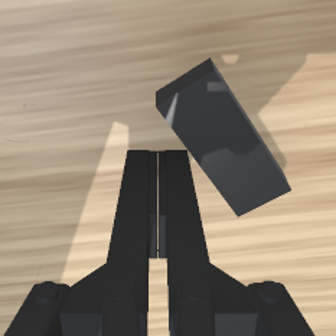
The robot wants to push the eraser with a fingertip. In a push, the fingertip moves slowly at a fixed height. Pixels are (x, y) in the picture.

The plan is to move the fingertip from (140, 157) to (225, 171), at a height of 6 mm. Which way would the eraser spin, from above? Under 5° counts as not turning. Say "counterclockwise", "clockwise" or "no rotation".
counterclockwise
